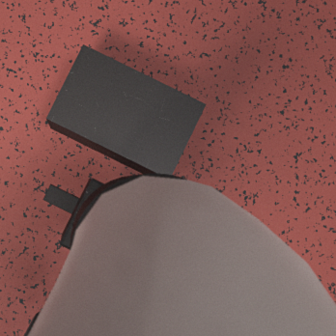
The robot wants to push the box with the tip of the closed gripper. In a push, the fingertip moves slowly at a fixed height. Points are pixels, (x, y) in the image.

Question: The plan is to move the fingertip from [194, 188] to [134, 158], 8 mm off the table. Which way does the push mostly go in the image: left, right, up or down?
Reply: left

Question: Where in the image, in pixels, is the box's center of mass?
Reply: [121, 117]

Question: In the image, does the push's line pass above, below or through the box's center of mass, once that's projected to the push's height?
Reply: Below it

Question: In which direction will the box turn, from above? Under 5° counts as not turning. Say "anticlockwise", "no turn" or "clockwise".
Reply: clockwise
